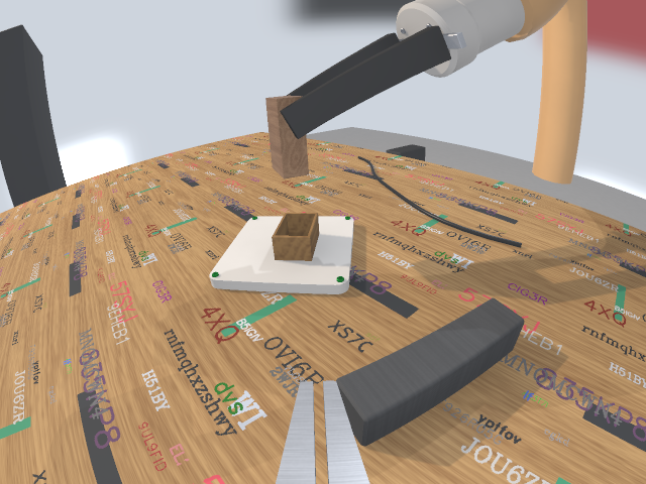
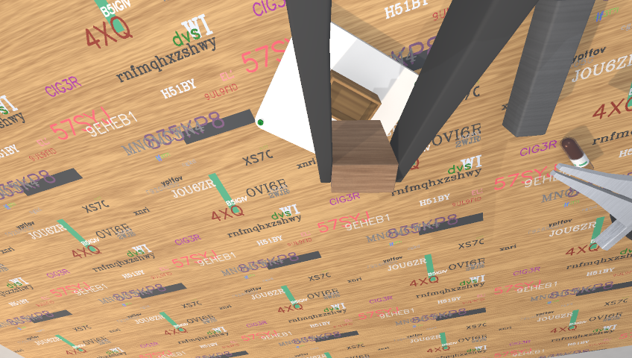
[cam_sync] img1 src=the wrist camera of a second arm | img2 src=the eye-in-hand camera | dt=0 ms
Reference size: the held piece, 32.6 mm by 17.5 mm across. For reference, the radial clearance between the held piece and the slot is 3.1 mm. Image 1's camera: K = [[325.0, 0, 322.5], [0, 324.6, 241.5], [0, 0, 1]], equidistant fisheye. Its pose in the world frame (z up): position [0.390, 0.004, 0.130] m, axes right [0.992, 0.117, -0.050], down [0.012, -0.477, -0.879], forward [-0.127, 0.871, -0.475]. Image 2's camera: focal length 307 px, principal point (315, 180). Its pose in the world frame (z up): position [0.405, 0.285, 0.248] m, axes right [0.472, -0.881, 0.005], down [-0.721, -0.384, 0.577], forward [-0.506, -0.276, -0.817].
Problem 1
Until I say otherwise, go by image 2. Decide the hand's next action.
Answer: Roll the held piece 28.4 degrees clockwise, as seen from its tail end. Then guide it straight in.

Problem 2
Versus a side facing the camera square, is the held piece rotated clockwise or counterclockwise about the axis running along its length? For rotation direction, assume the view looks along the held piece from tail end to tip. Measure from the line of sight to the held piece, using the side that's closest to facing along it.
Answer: clockwise
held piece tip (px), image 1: (289, 171)
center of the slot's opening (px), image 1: (296, 223)
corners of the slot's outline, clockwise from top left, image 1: (286, 213), (315, 213), (307, 235), (274, 235)
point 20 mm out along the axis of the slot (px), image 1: (293, 199)
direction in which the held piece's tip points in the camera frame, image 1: [0.05, 0.88, 0.47]
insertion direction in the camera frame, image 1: [0.05, 0.88, 0.47]
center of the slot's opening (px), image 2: (348, 106)
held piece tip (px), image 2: (353, 132)
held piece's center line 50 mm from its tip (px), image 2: (363, 176)
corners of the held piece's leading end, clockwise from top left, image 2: (328, 120), (380, 119), (376, 144), (327, 144)
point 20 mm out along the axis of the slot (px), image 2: (350, 117)
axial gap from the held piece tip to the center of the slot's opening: 41.2 mm
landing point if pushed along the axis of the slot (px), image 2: (347, 108)
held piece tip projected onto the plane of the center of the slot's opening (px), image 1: (294, 224)

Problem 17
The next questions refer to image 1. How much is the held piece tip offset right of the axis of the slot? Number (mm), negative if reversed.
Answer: -1.3

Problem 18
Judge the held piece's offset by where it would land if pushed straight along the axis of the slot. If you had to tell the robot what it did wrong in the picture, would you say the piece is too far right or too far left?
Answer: I'd say it's too far left.
